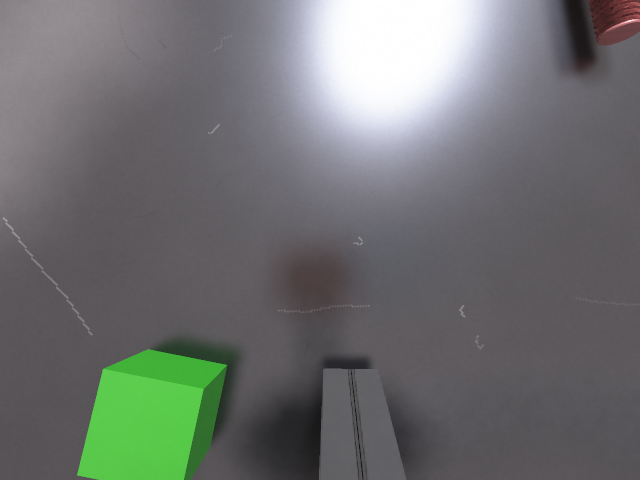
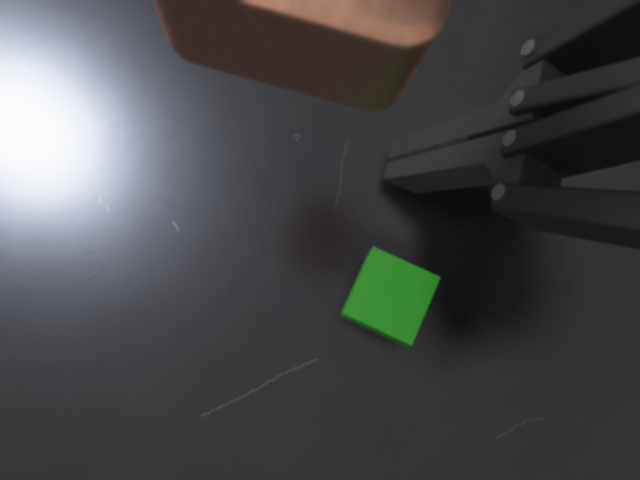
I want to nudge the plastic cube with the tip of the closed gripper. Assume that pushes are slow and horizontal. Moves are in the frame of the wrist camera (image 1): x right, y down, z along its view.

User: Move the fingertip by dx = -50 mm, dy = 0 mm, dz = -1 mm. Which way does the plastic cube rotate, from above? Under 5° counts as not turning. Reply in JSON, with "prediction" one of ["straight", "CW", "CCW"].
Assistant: {"prediction": "CCW"}
